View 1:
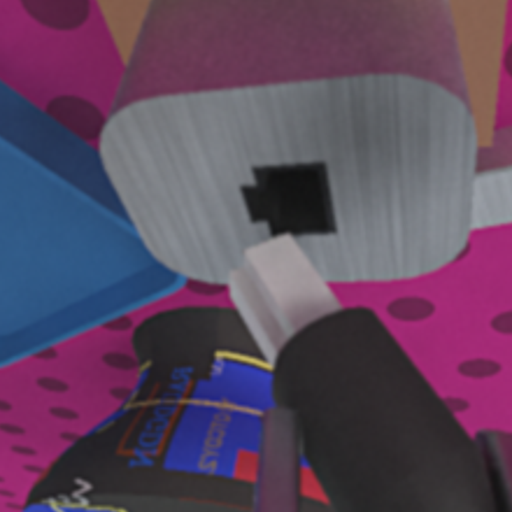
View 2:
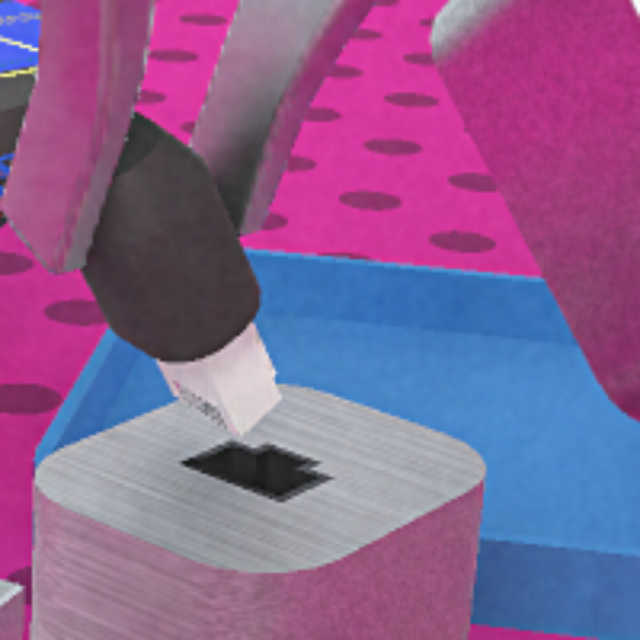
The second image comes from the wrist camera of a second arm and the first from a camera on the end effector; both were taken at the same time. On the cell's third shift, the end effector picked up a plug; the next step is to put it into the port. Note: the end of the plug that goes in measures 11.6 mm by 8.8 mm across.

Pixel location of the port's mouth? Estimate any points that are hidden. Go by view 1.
(296, 201)
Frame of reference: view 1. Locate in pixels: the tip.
(265, 268)
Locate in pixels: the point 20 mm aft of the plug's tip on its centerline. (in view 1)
(344, 389)
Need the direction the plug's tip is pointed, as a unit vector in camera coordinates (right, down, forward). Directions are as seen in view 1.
[-0.42, -0.61, 0.67]
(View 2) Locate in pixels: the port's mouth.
(255, 470)
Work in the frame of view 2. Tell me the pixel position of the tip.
(228, 398)
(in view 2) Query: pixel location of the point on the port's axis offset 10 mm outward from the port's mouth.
(261, 385)
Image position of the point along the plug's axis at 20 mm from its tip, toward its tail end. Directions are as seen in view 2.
(169, 275)
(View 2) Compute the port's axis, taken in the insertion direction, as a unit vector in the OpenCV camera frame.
[-0.05, 0.92, 0.39]
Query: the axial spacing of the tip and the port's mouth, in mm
4 mm
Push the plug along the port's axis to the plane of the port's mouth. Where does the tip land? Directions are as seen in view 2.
(226, 434)
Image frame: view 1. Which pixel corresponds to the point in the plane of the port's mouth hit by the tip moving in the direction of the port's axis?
(267, 243)
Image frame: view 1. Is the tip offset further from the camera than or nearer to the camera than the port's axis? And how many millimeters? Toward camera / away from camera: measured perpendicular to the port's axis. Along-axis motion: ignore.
further, 9 mm
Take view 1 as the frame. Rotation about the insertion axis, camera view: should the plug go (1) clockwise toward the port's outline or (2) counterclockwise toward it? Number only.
2
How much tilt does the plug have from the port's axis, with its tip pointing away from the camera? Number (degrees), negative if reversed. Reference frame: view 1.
6
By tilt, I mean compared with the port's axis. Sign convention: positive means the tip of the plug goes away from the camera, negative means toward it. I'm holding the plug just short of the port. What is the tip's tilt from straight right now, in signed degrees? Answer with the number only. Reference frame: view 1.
6
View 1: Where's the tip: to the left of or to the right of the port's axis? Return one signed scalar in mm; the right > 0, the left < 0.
-3
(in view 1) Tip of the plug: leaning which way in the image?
Left
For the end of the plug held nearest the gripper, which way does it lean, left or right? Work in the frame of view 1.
right
